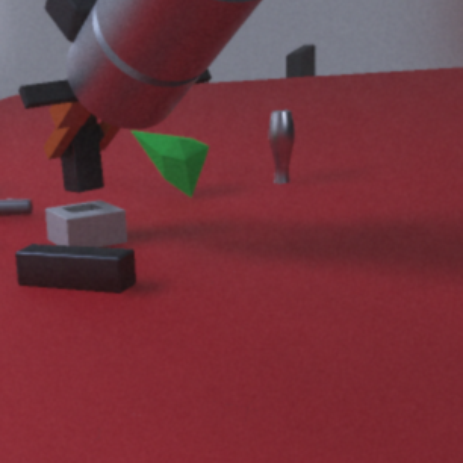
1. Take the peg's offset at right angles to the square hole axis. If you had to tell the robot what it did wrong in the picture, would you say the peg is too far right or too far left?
I'd say it's too far right.
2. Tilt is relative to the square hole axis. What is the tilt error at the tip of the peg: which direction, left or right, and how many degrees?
Right, 2°
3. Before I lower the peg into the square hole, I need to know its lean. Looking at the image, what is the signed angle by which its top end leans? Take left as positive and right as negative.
2°
